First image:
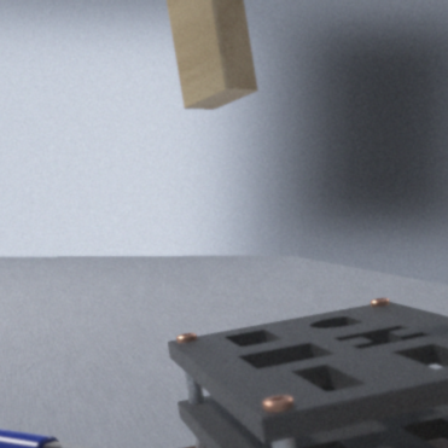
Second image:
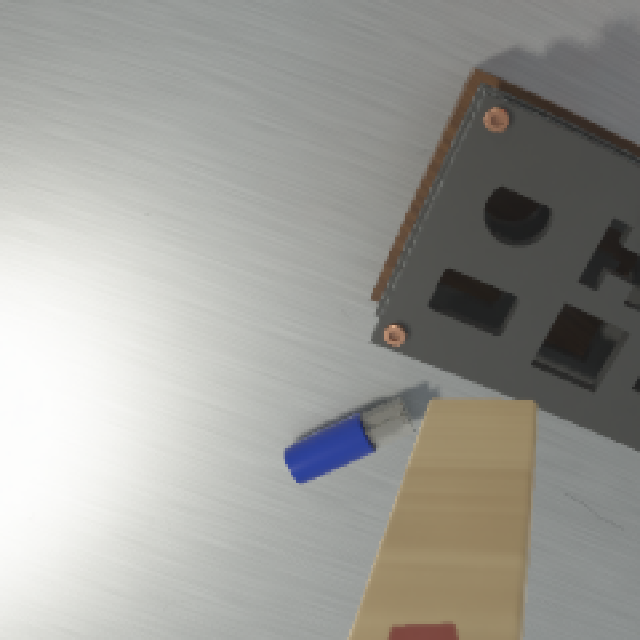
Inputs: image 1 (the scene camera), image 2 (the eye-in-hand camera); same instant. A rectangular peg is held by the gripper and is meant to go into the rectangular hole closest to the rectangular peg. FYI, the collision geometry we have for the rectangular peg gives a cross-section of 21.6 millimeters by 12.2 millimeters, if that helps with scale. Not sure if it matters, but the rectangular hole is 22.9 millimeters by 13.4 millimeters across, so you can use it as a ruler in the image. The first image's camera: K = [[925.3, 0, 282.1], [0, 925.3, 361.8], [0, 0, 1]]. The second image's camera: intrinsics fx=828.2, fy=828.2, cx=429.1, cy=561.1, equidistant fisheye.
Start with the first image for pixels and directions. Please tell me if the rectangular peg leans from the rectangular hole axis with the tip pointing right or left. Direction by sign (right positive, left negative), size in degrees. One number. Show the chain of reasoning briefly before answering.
Tip at [220, 99]
20 mm back along its center line: [209, 30]
If it were straight, that would be at [210, 28]
The difference has a component of 1.3 px left
At about 3.46 px/mm, that's 1.3 / 3.46 = 0.4 mm
Its tail end leans asin(0.4 / 20) = 1° that way, so its tip points right
=> 1
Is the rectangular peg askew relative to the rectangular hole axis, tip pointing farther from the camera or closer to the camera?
closer
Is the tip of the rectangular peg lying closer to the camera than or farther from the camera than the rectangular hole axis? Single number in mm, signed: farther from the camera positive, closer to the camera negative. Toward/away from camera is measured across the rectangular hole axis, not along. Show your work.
The first image: tip at [220, 99], rectangular hole at [252, 338]
The second image: tip at [483, 426], rectangular hole at [473, 302]
Let g be the gap along the axis, d the offset away from the first image's camera, and s the offset to the right in the first image
s ≈ 0.5 mm
In the first image it looks 70.1 mm out along the axis: 0.98 g + 0.18 d = 70.1
In the second image it looks -0.6 mm across the axis (right is positive): -0.72 d + 0.69 s = -0.6
Solving: g = 71.3 mm, d = 1.3 mm
=> 1.3
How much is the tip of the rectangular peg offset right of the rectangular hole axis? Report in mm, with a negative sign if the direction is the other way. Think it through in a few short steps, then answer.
Tip at [220, 99], rectangular hole at [252, 338]
Gap along the axis ≈ 71.1 mm
Pushed straight in, it lands at [254, 337]
Its miss has a component of 1.5 px right
Scale that way ≈ 3.26 px/mm
Offset = 1.5 / 3.26 = 0.5 mm
=> 0.5
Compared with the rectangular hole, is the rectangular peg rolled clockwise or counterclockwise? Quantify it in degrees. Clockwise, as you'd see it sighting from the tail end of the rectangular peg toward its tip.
counterclockwise, 26°
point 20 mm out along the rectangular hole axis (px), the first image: [243, 273]
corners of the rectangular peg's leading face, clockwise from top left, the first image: [182, 108], [227, 88], [260, 90], [214, 109]
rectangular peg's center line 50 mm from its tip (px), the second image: [455, 569]
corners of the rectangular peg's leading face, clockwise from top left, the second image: [428, 397], [537, 400], [536, 455], [431, 452]
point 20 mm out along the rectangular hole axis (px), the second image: [476, 331]
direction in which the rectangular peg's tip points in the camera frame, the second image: [0.14, -0.57, 0.81]
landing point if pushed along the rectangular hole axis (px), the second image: [471, 299]
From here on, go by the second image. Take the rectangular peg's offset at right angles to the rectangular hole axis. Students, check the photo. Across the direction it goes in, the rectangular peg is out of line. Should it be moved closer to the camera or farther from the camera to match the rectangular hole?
Farther
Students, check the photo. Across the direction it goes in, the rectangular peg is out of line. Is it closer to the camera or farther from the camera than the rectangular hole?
Closer
